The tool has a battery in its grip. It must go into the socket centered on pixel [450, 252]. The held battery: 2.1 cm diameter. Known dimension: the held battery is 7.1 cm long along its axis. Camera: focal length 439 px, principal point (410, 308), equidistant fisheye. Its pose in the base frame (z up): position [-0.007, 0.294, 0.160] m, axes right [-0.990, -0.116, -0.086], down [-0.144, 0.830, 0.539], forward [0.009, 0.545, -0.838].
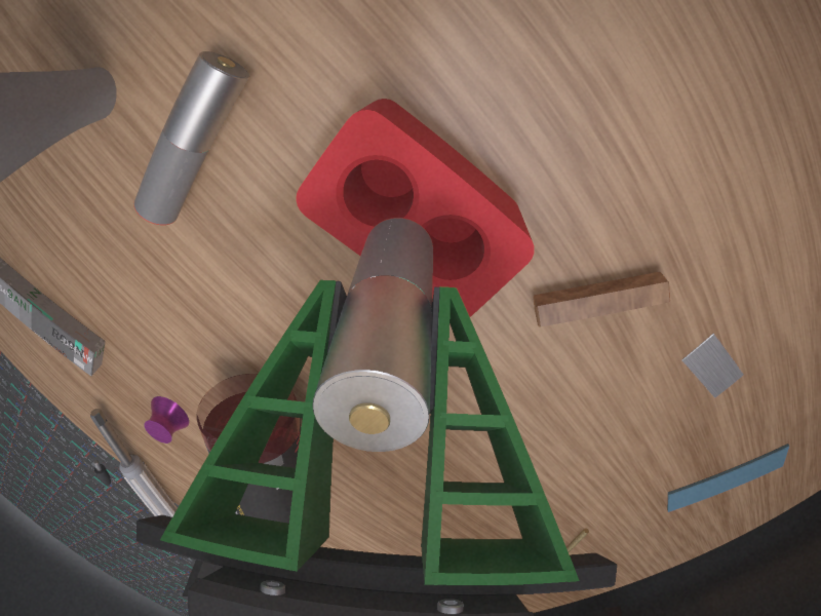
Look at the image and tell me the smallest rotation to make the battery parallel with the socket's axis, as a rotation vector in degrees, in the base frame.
[-1, 2, 0]
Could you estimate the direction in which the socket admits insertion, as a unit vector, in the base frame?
[0.00, 0.00, -1.00]
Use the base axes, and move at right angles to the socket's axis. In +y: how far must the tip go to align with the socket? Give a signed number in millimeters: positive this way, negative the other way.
0.0
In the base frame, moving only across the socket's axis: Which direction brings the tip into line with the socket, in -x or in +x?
-x
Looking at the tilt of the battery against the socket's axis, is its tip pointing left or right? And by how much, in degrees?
Left, 2 degrees
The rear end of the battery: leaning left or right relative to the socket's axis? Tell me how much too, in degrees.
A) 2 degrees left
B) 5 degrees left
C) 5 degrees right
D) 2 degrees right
D
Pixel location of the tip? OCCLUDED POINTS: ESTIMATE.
(399, 248)
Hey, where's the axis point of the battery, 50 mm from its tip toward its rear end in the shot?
(381, 347)
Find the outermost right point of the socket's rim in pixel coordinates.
(484, 257)
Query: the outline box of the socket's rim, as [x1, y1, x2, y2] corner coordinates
[415, 220, 484, 282]
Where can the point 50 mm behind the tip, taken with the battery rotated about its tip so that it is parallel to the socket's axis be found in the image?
(373, 348)
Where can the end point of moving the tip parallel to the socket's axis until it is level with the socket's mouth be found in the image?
(400, 245)
